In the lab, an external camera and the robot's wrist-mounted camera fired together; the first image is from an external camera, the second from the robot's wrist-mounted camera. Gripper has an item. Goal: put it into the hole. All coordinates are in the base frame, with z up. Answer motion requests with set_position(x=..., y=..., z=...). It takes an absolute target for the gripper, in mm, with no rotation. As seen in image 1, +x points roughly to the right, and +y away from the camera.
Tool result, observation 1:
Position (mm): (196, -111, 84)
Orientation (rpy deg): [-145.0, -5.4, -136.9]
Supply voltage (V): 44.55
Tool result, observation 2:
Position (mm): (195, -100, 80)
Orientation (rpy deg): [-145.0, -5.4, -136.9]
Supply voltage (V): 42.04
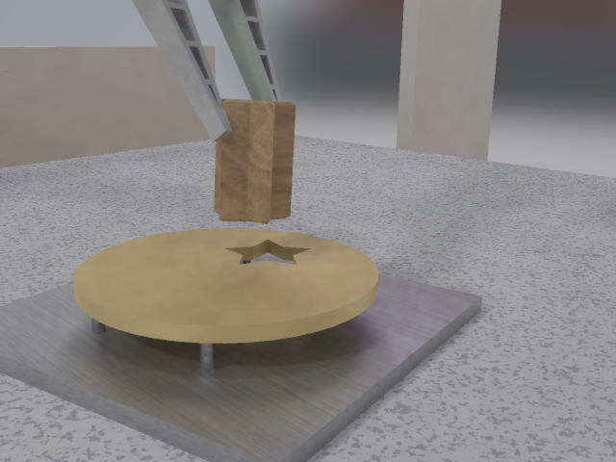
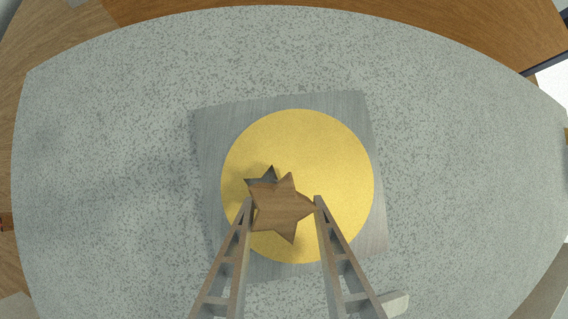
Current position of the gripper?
(195, -100, 80)

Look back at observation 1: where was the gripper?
(196, -111, 84)

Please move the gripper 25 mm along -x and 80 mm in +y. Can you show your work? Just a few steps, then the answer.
Now at (195, -100, 80)
Move by (-25, 80, 0)
x: 195 - 25 = 170
y: -100 + 80 = -20
z: 80 + 0 = 80
Answer: set_position(x=170, y=-20, z=80)

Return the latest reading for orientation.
[-145.0, -5.4, -136.9]
